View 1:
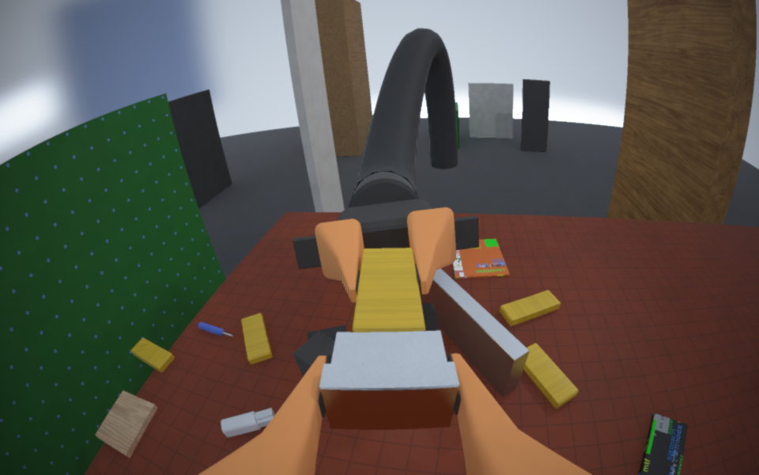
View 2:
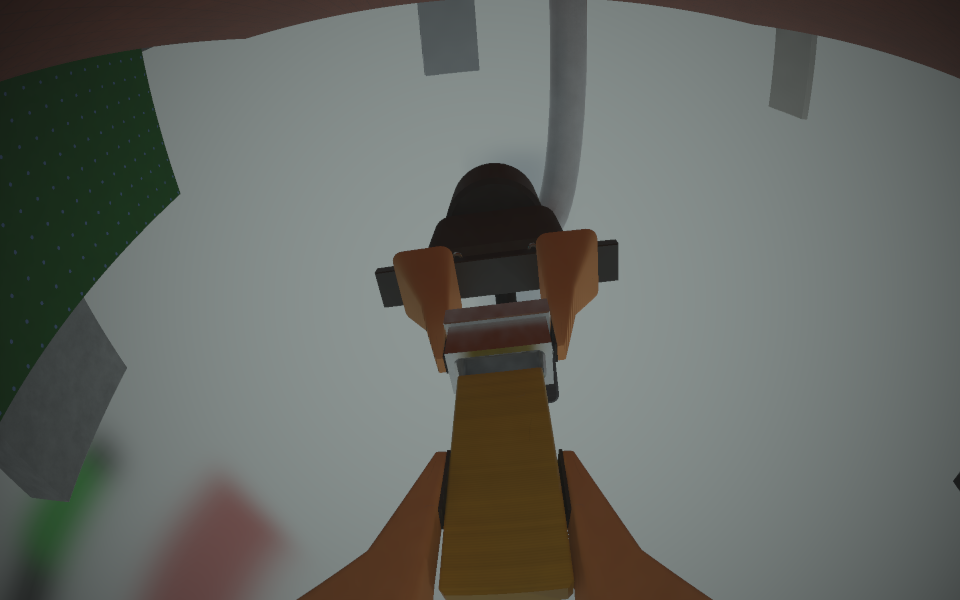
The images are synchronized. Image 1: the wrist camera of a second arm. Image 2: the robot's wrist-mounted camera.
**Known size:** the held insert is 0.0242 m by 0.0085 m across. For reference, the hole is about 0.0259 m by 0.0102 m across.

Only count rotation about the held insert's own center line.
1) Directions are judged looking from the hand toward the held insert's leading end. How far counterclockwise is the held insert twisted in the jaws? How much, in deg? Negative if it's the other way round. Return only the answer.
6

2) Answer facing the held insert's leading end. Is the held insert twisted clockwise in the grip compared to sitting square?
yes

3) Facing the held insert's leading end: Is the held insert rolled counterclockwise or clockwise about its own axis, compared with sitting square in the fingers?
clockwise
